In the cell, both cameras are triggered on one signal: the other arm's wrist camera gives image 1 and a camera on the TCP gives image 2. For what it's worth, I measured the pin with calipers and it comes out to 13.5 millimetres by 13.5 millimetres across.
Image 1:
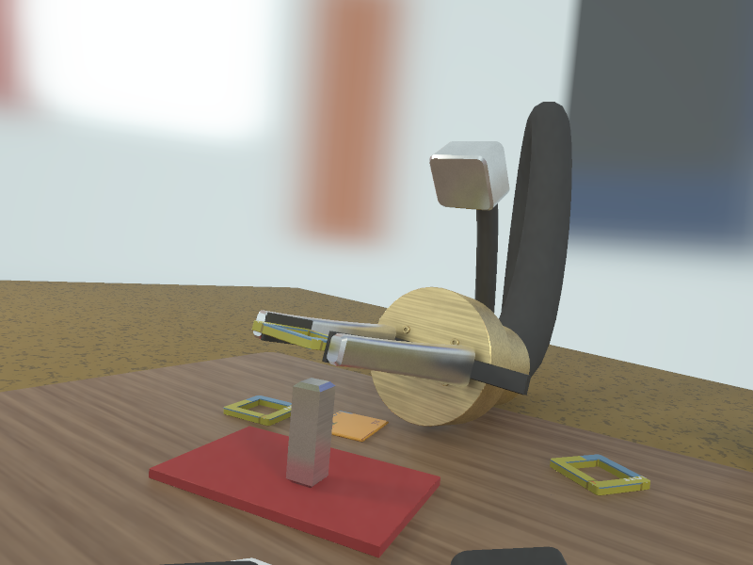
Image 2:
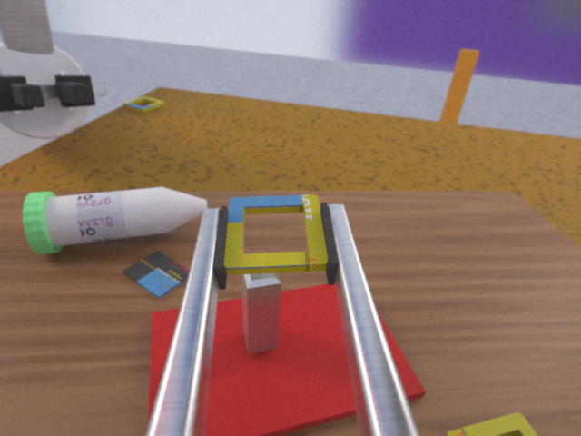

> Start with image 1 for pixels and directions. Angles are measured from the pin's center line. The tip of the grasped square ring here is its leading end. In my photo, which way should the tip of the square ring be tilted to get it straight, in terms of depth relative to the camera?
Away from the camera

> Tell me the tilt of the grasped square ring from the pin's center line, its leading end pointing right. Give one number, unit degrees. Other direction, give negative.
-10

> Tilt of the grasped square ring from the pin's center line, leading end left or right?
left

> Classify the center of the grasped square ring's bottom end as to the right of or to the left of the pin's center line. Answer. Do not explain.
left

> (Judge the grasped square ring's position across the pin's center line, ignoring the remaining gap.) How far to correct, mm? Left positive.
-4.8 mm

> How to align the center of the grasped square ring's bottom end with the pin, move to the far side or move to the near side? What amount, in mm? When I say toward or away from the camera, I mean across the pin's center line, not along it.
near side, 2.4 mm

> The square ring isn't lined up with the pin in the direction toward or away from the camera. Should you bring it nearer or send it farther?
Nearer

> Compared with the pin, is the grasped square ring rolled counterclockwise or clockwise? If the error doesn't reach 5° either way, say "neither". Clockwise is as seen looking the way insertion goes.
clockwise

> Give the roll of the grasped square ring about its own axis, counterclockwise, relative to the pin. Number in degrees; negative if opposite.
-12
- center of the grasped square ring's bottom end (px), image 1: (306, 342)
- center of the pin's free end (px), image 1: (314, 381)
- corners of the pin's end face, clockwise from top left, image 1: (299, 381), (311, 377), (329, 381), (318, 385)
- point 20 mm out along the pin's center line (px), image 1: (318, 336)
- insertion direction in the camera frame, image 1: [-0.09, 0.99, 0.06]
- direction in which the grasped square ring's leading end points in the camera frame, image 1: [-0.24, 0.97, -0.05]
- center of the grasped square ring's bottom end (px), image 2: (275, 235)
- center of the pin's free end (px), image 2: (261, 270)
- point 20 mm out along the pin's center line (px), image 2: (261, 230)
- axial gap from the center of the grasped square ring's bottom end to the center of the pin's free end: 16.4 mm
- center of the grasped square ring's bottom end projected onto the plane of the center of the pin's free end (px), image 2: (273, 267)
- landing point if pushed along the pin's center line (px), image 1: (303, 379)

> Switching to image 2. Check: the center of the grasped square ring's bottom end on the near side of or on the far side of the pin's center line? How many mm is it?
far side, 1.7 mm

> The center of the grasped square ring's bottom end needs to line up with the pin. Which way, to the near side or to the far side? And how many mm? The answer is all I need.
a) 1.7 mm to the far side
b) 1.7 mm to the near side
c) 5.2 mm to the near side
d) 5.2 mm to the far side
b
